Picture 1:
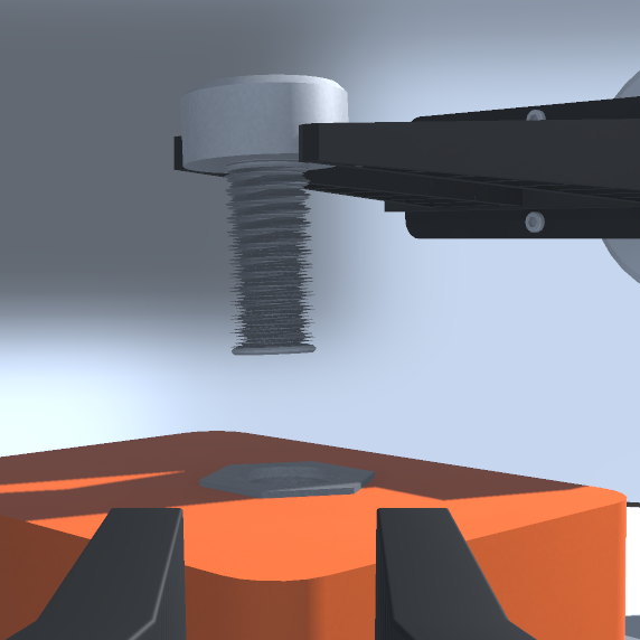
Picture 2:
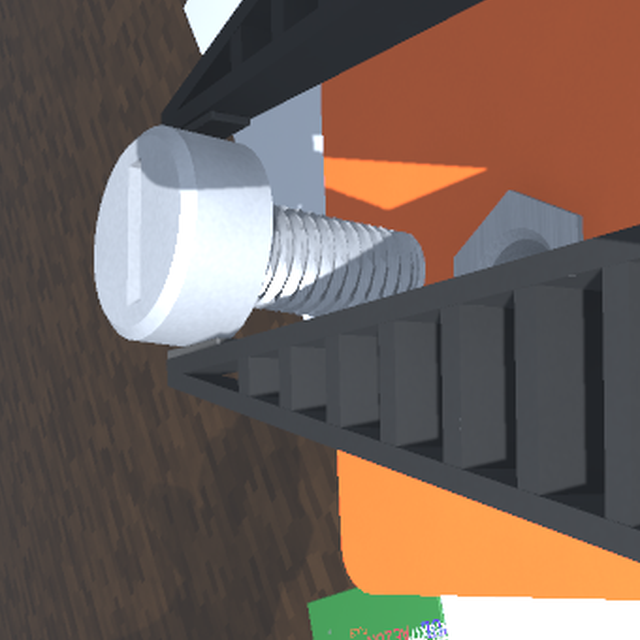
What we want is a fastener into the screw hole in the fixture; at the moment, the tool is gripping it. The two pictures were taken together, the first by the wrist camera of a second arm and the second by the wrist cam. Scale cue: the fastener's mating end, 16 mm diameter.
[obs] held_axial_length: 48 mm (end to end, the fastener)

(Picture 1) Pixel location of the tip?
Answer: (274, 353)
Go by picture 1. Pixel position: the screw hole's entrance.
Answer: (288, 475)
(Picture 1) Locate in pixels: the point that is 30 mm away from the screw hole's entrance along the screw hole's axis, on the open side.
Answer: (288, 313)
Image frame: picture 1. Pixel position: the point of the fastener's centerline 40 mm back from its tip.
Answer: (265, 134)
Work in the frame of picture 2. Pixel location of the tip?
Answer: (395, 280)
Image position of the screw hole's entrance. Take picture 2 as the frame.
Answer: (513, 286)
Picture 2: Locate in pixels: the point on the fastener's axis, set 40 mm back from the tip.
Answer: (185, 242)
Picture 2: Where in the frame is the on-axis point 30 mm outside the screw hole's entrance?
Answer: (375, 273)
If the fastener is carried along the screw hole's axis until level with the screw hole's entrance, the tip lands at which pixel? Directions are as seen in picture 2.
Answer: (498, 290)
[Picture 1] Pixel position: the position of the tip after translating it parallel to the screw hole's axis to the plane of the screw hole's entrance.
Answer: (274, 477)
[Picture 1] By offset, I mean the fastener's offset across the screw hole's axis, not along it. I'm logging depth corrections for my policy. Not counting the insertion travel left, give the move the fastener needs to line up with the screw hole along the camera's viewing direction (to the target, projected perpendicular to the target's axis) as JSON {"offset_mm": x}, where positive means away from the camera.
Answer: {"offset_mm": 2.3}
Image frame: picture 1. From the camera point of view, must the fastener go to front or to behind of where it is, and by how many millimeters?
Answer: To behind, 2.3 mm
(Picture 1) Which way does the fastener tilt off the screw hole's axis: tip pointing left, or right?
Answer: right
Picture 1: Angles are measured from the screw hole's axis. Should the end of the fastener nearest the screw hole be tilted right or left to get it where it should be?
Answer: left
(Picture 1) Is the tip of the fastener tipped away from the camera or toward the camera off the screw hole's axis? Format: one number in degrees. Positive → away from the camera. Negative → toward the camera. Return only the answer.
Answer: -3
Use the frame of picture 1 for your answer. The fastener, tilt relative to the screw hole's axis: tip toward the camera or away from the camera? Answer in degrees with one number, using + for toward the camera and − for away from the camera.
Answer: 3
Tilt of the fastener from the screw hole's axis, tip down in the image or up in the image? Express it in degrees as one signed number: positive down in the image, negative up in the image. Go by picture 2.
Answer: 4
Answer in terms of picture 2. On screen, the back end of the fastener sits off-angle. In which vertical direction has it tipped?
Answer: Up
